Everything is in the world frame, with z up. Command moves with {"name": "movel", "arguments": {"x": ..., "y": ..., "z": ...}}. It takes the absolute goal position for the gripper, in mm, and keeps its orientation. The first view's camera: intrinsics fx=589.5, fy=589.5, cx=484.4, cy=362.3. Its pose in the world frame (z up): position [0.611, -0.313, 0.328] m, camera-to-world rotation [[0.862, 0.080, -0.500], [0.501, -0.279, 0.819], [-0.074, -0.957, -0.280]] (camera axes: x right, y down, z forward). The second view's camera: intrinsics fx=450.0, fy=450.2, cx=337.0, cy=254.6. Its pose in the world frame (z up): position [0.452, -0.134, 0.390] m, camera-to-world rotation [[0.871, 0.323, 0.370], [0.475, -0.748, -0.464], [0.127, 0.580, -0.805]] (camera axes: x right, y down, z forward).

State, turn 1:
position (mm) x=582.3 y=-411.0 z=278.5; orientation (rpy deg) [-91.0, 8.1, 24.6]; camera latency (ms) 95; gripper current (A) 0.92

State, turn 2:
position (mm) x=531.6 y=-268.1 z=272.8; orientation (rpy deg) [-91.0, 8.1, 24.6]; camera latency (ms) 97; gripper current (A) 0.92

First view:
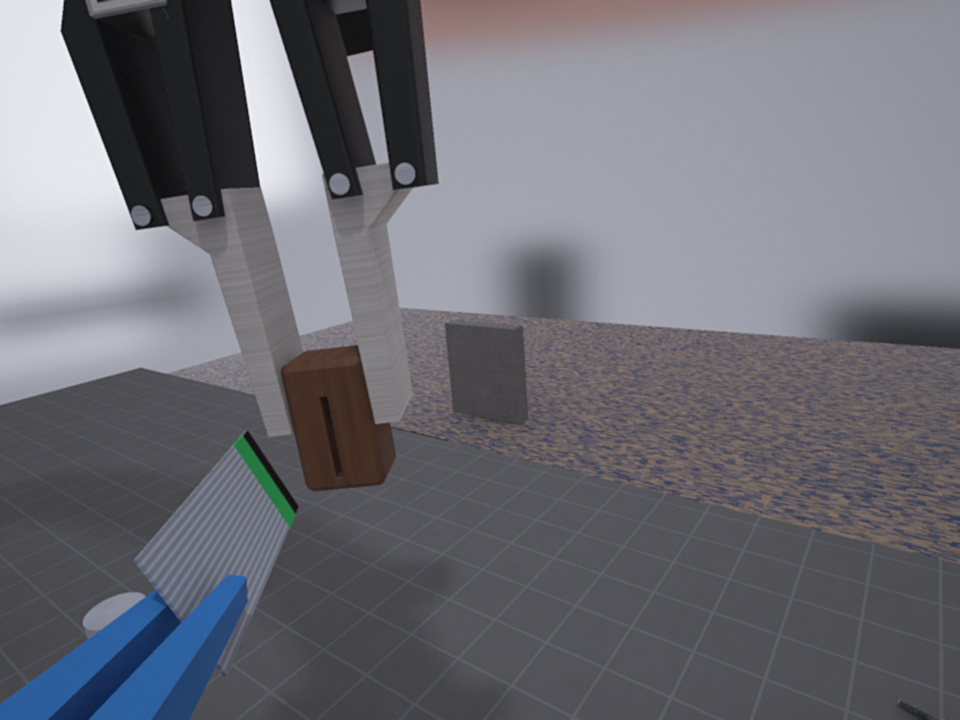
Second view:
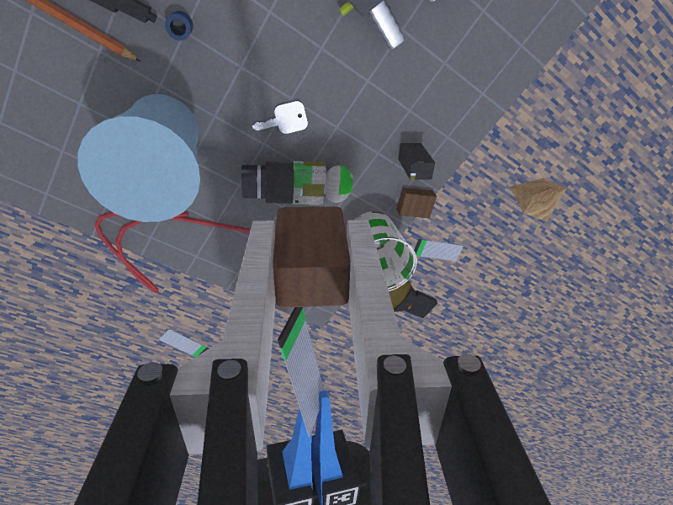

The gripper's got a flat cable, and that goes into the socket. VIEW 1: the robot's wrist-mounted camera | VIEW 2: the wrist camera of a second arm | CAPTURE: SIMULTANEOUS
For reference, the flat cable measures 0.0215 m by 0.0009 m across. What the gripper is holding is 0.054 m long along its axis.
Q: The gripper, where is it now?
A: x=531.6 y=-268.1 z=272.8

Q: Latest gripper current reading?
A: 0.92 A

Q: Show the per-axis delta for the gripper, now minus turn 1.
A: x=-50.7 y=142.9 z=-5.7

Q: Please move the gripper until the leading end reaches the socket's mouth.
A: {"name": "movel", "arguments": {"x": 529.0, "y": -246.8, "z": 271.3}}
